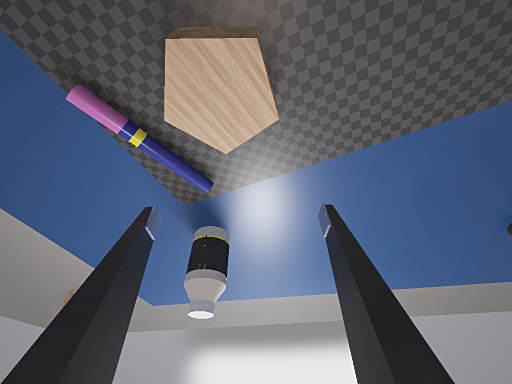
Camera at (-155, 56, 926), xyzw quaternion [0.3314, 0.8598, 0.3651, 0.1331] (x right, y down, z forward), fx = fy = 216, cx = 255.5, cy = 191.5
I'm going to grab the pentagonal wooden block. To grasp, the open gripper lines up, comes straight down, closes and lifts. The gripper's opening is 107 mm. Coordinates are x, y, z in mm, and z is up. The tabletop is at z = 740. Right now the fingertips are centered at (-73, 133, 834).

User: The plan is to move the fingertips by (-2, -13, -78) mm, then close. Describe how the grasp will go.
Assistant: It slips out as the fingers close.

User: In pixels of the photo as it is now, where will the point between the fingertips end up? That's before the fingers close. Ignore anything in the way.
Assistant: (234, 134)

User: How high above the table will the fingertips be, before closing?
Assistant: 17 mm

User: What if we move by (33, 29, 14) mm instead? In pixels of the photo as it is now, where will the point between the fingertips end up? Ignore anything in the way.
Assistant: (235, 261)

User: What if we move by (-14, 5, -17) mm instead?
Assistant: (260, 186)

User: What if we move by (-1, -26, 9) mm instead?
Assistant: (208, 201)

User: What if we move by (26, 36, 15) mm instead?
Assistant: (248, 262)
